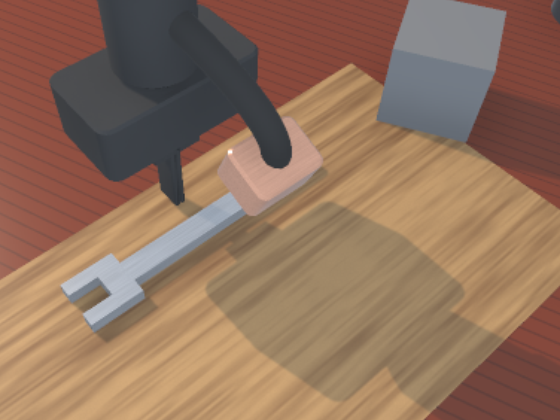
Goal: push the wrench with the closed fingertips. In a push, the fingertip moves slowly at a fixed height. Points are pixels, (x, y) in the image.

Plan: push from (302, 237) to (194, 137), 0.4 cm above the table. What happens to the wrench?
It slides, and turns counterclockwise by about 40° (seen from above).
